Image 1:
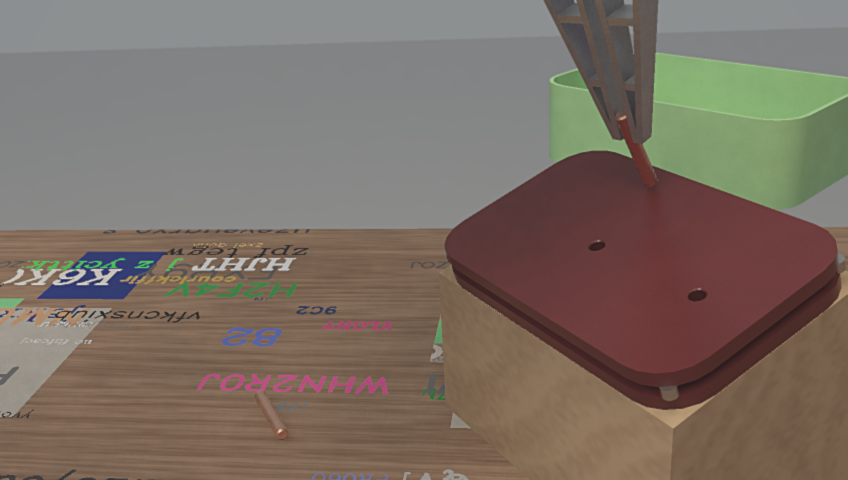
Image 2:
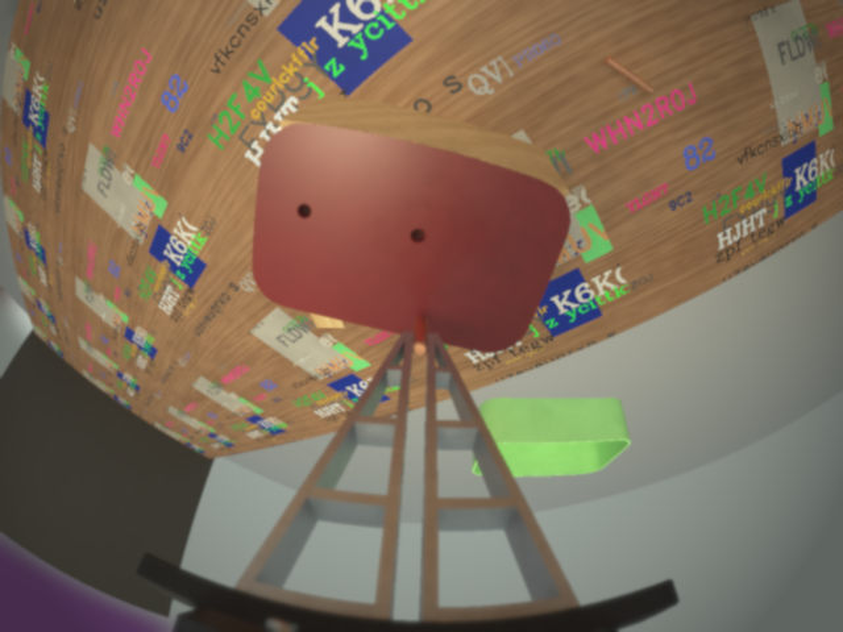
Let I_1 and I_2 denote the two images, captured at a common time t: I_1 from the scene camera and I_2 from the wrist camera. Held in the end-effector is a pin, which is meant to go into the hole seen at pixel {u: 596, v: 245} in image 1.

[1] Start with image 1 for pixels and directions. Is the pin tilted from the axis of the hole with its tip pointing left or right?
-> right

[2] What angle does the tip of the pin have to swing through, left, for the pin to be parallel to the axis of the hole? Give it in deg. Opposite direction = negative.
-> +8.4

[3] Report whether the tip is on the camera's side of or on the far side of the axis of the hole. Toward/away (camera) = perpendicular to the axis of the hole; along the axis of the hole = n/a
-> far side

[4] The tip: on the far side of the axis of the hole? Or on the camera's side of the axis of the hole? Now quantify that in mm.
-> far side, 27.9 mm

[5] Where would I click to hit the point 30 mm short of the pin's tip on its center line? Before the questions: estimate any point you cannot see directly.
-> (624, 120)

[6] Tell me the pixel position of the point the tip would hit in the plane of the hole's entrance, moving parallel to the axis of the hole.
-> (652, 187)

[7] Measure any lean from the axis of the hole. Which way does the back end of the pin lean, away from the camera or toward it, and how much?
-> Toward the camera, 9.1 degrees.

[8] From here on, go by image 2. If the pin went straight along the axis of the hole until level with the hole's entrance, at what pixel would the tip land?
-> (421, 318)

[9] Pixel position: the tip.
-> (421, 320)

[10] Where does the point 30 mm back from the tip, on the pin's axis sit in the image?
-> (419, 346)

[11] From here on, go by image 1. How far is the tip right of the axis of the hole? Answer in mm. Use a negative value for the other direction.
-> +22.9

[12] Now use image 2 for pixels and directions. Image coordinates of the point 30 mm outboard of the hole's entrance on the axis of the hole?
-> (415, 263)

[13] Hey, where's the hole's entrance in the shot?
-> (418, 236)

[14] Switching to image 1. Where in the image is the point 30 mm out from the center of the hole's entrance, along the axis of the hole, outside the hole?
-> (576, 170)

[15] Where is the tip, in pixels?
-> (651, 183)

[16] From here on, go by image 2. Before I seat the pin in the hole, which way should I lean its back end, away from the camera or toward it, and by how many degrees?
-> Away from the camera, by 12.4 degrees.
